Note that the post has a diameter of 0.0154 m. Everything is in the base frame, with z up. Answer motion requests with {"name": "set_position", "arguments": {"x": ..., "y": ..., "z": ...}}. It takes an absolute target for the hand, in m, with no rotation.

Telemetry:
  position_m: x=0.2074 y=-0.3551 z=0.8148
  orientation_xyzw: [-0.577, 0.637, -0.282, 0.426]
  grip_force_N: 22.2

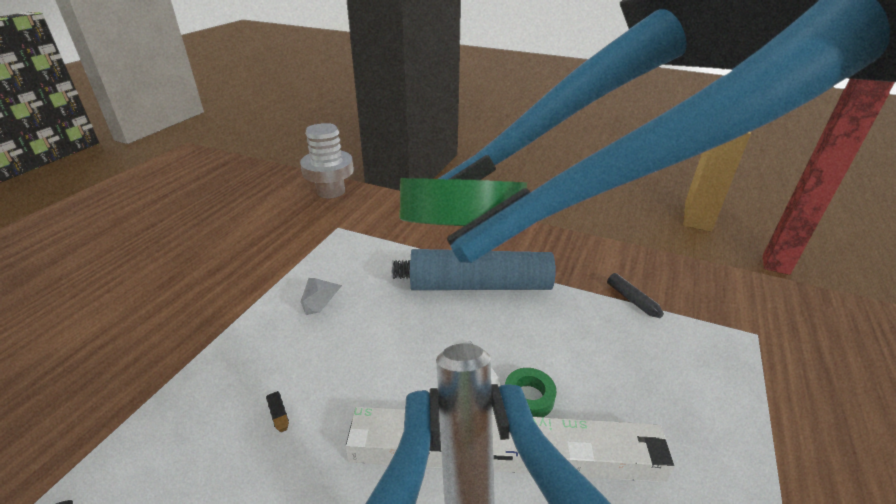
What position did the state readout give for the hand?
x=0.2074 y=-0.3551 z=0.8148
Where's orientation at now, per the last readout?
[-0.577, 0.637, -0.282, 0.426]
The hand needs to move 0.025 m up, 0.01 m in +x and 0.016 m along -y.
{"name": "set_position", "arguments": {"x": 0.2174, "y": -0.3711, "z": 0.8398}}
